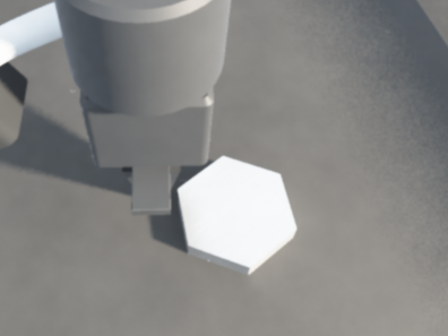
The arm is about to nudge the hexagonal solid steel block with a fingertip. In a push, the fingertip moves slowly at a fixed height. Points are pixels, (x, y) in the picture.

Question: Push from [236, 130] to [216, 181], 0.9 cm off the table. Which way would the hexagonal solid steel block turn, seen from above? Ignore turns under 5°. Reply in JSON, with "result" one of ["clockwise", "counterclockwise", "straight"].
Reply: {"result": "counterclockwise"}
